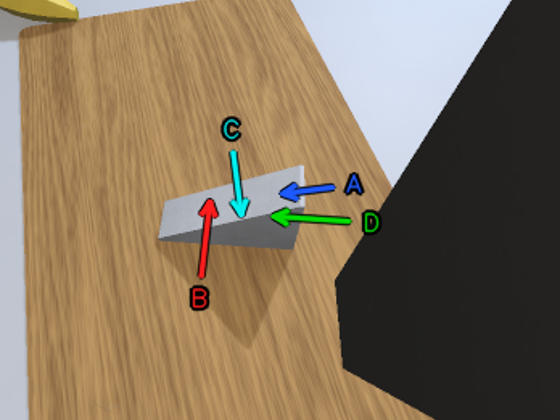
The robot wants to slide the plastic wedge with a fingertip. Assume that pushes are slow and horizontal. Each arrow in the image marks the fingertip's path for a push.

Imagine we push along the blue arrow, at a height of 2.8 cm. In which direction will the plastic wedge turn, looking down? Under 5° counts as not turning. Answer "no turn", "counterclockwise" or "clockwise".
no turn
